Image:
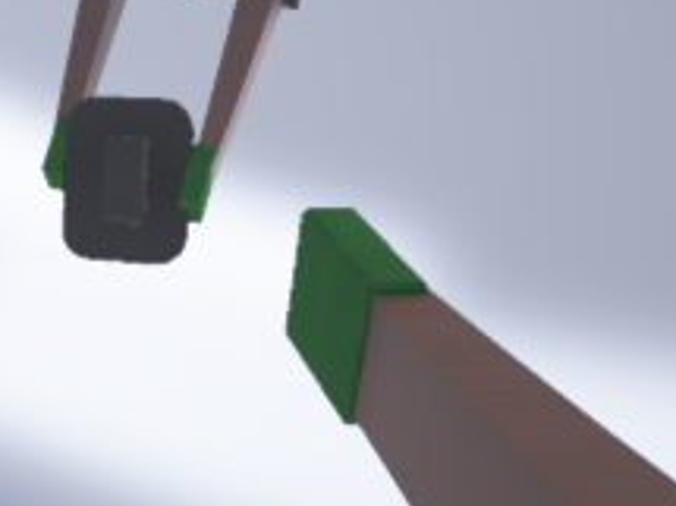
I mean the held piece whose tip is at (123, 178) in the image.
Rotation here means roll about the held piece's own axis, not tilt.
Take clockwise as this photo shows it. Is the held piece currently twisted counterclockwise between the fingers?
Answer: yes
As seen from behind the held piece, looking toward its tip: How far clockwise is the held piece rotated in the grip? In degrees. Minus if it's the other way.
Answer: 9
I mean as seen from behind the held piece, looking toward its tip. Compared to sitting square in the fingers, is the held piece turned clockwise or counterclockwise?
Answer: clockwise
